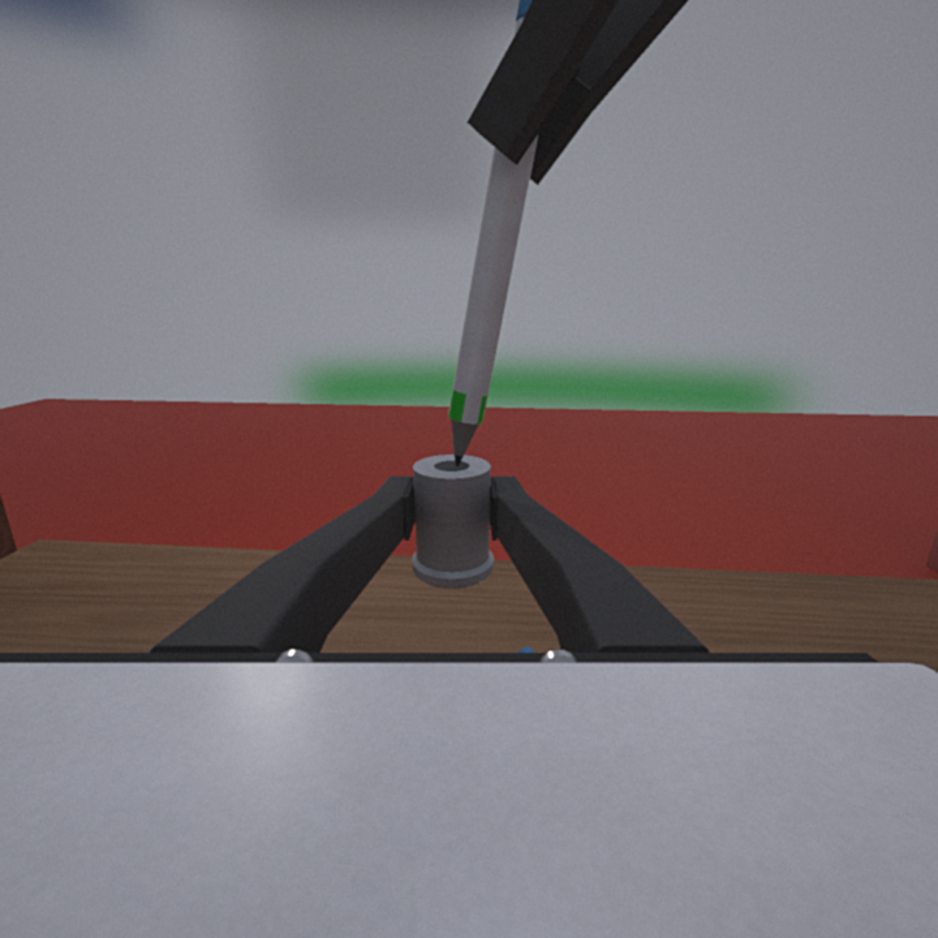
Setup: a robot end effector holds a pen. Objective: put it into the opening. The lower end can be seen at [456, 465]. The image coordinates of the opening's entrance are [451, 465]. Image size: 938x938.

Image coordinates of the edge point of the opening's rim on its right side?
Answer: [469, 465]

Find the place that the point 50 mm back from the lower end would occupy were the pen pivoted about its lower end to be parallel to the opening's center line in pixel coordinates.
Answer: [455, 301]

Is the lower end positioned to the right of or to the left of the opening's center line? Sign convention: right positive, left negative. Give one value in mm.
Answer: 1.6

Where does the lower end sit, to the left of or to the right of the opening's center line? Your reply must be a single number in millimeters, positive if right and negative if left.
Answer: 1.6

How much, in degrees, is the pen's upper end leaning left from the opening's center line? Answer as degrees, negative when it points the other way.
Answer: -10

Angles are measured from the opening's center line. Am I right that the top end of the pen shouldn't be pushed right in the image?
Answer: Yes

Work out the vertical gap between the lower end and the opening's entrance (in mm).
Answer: 0.2 mm

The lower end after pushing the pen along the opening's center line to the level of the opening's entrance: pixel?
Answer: [456, 466]

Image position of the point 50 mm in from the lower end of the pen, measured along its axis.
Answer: [486, 304]

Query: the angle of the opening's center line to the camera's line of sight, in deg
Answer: 72°

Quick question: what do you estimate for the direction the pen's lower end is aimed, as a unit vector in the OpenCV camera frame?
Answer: [-0.18, 0.94, 0.30]
